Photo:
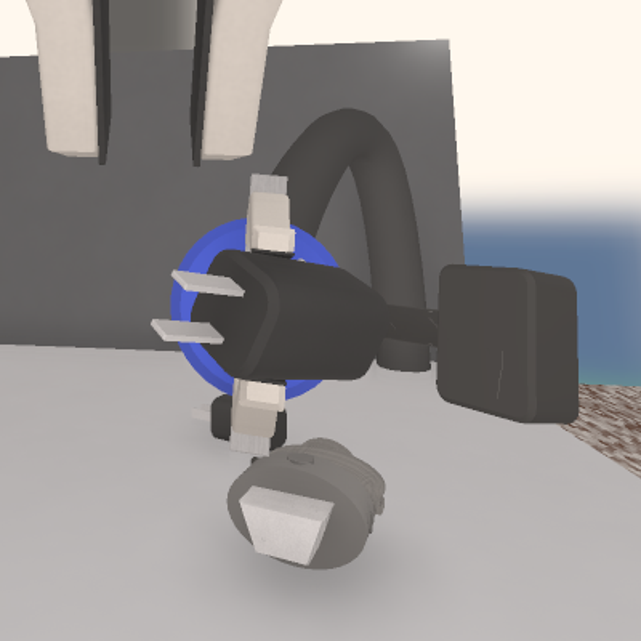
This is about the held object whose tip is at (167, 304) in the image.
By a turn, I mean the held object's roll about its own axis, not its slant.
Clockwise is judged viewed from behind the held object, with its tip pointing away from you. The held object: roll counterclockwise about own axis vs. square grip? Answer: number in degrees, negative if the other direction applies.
26
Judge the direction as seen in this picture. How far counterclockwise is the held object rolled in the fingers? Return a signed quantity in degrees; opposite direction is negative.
-26
